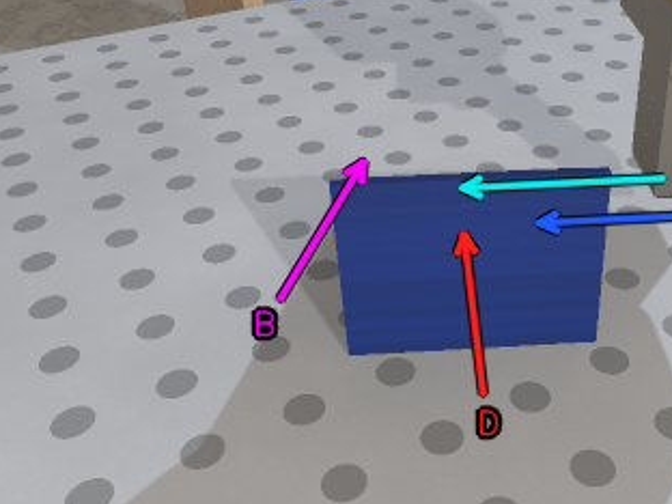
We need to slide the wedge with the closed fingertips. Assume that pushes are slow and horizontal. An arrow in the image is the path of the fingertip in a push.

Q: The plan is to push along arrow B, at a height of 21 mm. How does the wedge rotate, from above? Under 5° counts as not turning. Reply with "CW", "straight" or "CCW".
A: CW
